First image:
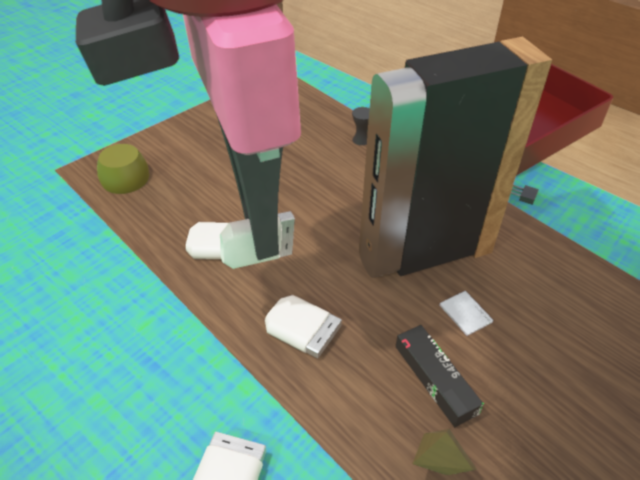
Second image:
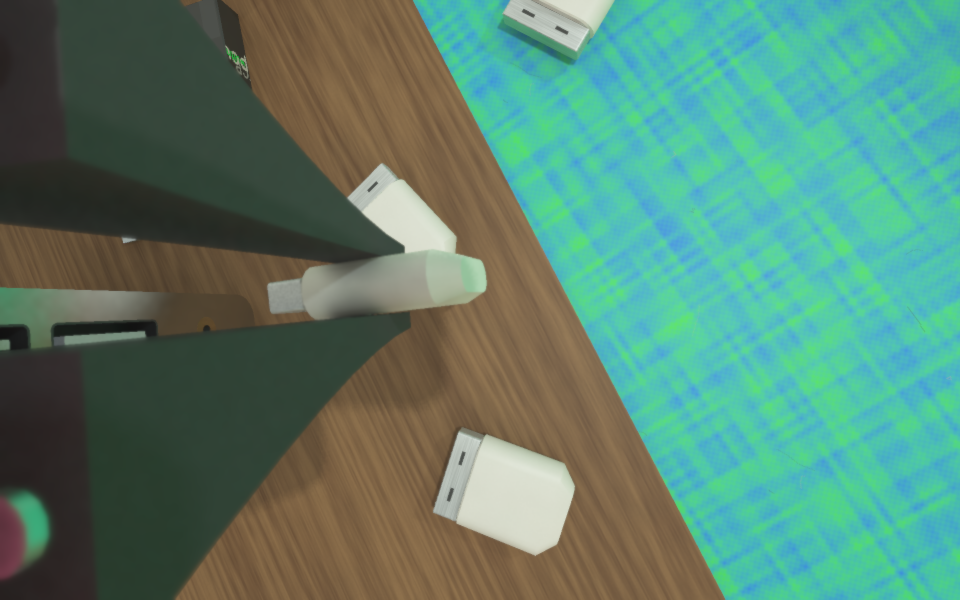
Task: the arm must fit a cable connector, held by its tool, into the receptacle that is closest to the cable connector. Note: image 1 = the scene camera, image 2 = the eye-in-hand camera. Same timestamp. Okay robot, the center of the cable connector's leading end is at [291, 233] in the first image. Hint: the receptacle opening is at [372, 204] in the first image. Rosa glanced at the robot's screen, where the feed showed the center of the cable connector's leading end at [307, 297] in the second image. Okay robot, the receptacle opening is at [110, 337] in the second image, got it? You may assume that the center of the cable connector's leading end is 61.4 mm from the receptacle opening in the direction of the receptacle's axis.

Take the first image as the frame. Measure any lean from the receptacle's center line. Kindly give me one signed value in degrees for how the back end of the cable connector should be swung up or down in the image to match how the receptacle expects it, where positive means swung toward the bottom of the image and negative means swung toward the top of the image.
+3°
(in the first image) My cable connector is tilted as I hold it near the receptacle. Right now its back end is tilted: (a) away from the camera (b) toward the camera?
b
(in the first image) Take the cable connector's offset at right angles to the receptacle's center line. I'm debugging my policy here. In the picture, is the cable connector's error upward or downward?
Downward
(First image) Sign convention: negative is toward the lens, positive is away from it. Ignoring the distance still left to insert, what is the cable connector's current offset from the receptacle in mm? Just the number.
-3.6
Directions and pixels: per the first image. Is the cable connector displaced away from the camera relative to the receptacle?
No
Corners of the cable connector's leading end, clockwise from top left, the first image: [290, 210], [294, 217], [292, 254], [288, 247]
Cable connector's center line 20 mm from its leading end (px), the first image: [262, 239]
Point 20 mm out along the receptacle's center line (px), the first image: [346, 211]
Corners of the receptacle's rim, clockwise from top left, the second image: [52, 325], [155, 321], [157, 347], [54, 357]
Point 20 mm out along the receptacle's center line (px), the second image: [172, 331]
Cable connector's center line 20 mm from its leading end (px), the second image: [374, 288]
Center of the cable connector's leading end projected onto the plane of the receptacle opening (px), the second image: [111, 316]
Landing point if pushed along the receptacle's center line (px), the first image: [376, 210]
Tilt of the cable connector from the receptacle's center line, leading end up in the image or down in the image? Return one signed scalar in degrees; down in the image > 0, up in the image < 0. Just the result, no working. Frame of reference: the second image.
2
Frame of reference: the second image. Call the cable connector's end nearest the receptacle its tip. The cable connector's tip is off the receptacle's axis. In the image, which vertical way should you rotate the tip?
Up
